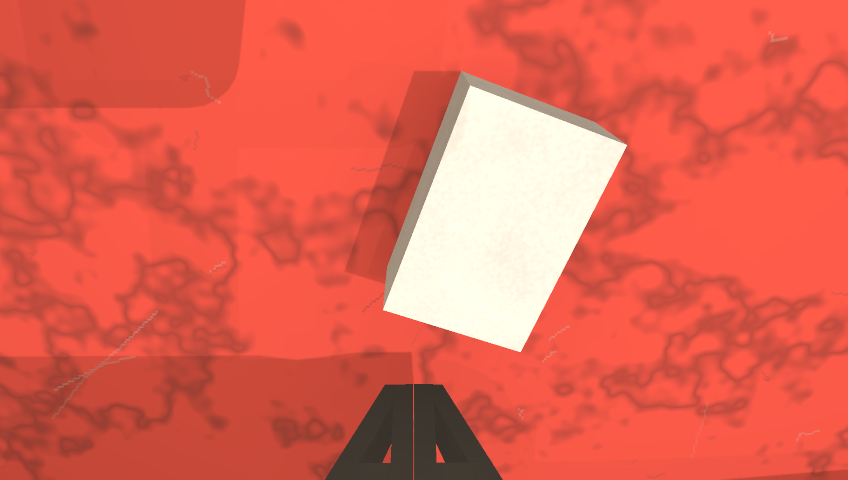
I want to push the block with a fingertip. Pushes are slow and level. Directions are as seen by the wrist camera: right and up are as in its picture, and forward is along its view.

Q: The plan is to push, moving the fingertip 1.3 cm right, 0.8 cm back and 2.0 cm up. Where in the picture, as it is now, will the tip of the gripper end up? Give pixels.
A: [488, 297]

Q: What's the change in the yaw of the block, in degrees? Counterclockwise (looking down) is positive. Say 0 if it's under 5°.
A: 16

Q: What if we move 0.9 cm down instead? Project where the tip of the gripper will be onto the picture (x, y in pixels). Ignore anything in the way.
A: [413, 451]
